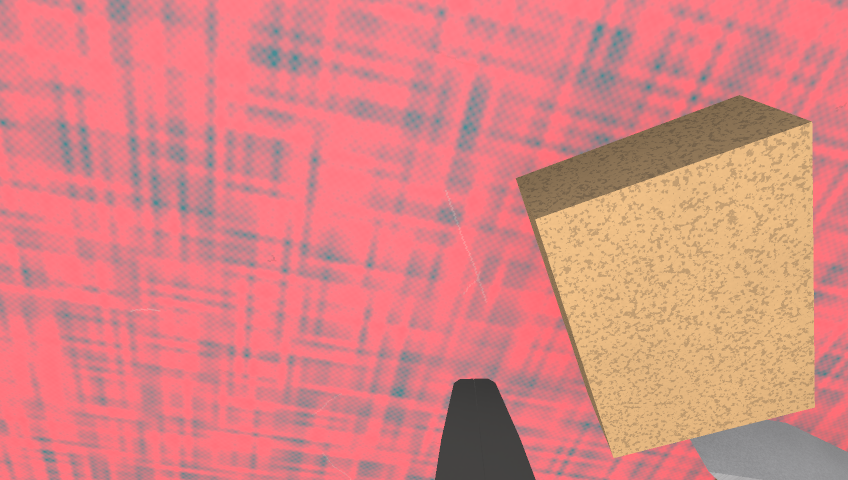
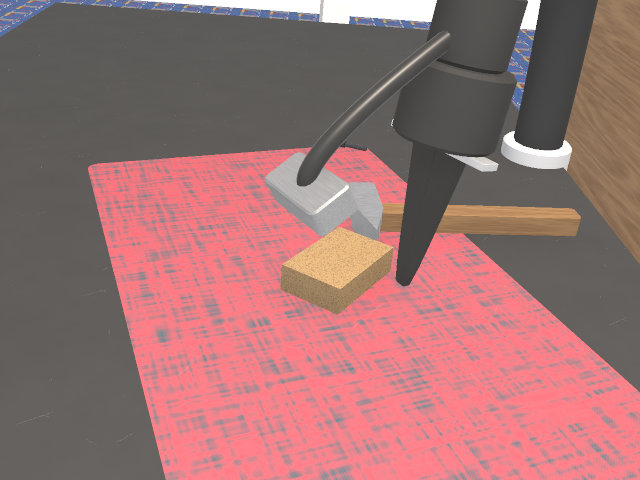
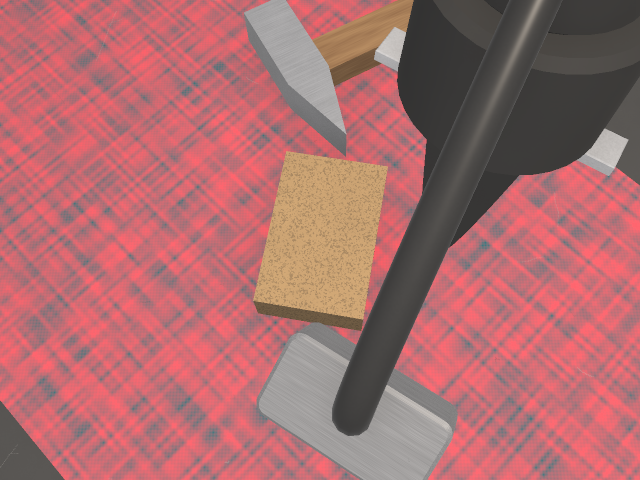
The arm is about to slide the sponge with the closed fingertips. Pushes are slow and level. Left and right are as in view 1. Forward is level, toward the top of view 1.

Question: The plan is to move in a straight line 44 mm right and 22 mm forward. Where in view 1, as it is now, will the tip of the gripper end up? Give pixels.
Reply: (635, 325)

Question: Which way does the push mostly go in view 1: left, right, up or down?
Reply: right

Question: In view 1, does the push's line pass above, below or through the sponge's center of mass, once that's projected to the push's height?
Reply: Through it

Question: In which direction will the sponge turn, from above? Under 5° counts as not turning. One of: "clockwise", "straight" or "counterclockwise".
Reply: straight
